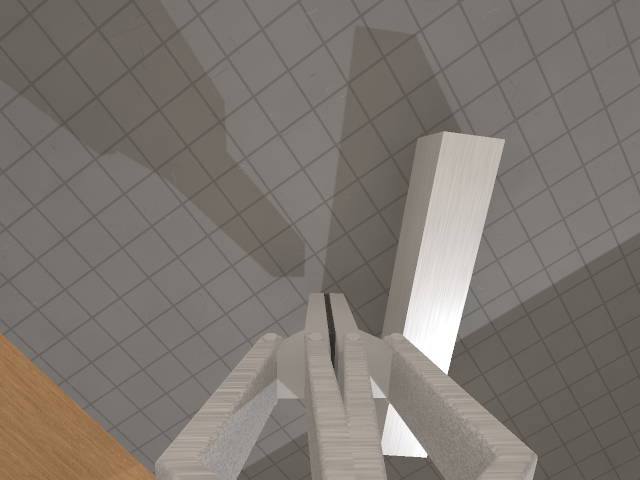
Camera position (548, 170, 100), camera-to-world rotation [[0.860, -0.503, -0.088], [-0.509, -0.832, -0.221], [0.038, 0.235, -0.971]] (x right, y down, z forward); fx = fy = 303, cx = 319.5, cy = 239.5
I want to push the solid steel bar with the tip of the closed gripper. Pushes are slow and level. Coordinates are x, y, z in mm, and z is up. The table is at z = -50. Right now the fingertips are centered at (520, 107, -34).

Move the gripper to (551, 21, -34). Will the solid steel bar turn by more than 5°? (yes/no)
yes

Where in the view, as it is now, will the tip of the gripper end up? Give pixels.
(456, 409)

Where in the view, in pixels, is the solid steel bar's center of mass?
(422, 302)

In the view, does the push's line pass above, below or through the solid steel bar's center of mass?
Below it

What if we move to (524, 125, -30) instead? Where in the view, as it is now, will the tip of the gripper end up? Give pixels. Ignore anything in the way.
(314, 281)

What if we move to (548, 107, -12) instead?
(387, 302)

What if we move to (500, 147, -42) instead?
(247, 259)
